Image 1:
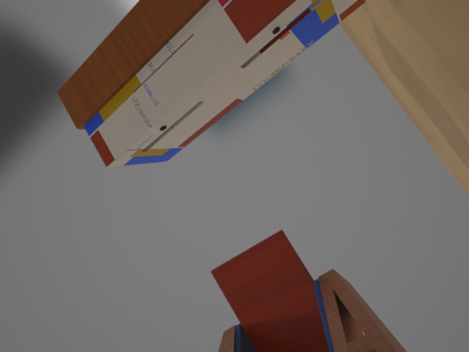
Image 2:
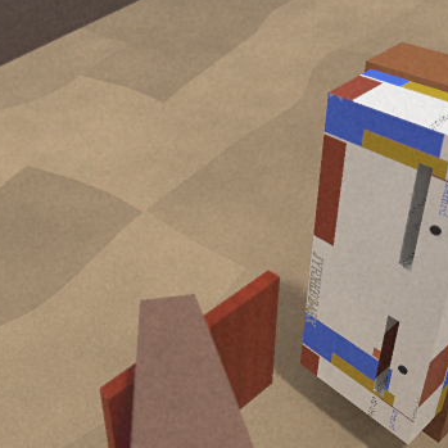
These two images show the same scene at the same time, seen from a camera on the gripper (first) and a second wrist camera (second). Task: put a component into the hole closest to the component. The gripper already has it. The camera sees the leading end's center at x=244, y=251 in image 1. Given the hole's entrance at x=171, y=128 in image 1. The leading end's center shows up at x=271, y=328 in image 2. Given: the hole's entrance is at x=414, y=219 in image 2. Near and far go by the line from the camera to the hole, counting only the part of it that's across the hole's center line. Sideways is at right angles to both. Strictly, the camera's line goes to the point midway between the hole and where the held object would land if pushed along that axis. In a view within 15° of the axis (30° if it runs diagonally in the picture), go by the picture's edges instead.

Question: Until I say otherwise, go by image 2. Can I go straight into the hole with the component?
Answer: Yes. It's lined up and straight, so push it straight in.

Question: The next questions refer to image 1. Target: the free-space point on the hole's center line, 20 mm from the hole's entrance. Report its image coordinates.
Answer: x=207, y=187

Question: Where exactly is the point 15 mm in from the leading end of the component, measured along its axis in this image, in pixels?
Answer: x=274, y=301

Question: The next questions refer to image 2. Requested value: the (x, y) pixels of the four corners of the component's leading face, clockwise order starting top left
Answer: x=269, y=268, x=280, y=276, x=273, y=382, x=263, y=374

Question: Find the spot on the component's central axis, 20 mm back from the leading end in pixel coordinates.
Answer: x=177, y=400

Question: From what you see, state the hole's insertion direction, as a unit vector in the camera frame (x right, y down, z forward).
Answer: [0.80, -0.38, 0.46]

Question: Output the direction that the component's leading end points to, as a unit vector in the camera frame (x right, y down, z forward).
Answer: [0.80, -0.38, 0.46]

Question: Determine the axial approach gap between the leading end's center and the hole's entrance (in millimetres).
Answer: 40

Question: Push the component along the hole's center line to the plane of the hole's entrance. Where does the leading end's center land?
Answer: x=414, y=219

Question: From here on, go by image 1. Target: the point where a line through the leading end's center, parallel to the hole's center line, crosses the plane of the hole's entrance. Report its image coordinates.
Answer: x=171, y=128

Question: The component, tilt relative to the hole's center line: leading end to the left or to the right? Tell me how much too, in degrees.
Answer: 0.0 degrees

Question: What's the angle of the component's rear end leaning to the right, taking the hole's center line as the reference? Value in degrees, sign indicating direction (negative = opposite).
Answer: 0.0
